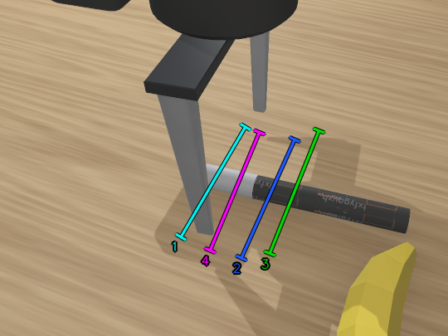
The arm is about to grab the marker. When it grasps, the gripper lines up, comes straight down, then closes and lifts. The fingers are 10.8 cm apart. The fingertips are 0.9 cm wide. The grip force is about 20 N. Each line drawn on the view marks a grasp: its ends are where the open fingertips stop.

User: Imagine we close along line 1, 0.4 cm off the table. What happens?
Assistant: It's held firmly, and lifts cleanly.
